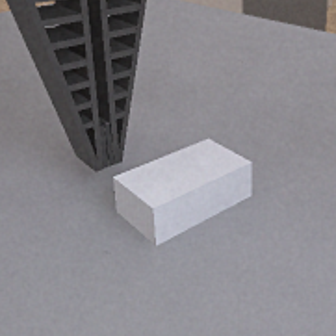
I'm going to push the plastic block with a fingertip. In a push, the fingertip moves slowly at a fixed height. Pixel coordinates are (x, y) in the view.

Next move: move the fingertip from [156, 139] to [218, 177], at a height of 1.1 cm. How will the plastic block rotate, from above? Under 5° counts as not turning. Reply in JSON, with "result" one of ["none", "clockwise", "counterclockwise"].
{"result": "clockwise"}
